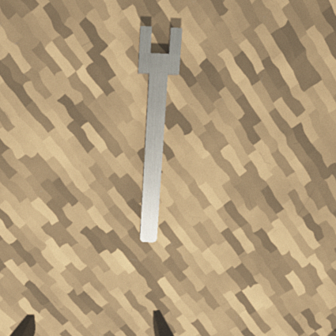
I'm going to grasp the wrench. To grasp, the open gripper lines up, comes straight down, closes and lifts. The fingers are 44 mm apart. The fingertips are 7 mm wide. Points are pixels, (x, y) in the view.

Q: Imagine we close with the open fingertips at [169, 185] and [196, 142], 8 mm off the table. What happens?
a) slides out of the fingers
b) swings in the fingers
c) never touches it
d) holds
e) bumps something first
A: c
